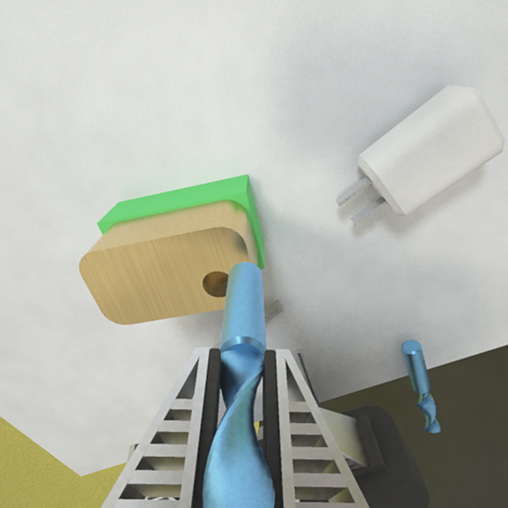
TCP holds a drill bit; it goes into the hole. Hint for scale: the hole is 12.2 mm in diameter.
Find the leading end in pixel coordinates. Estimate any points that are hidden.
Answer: (245, 275)

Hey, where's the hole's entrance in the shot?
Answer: (218, 284)

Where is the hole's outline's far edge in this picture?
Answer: (216, 297)

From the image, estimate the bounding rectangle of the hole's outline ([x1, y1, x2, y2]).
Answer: [202, 271, 234, 297]

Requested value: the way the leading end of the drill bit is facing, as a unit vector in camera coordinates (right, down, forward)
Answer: [-0.01, -0.44, 0.90]

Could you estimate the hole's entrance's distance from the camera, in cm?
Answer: 13.2 cm

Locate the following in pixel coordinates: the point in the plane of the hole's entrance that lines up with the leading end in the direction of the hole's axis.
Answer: (246, 258)

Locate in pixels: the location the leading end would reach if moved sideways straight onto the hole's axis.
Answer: (214, 302)

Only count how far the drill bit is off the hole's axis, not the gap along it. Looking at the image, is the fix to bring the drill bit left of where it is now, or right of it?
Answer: The fix is to bring it left.

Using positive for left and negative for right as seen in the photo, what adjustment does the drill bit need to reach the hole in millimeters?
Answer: +9 mm

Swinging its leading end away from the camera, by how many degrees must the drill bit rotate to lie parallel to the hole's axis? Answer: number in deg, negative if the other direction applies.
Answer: -3

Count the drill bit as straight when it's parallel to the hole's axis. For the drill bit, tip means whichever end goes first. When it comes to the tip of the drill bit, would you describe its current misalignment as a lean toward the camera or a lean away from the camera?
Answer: Away

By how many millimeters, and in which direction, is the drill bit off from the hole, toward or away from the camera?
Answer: 13 mm toward the camera

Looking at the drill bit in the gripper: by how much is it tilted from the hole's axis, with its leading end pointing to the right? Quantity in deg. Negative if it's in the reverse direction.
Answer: -1
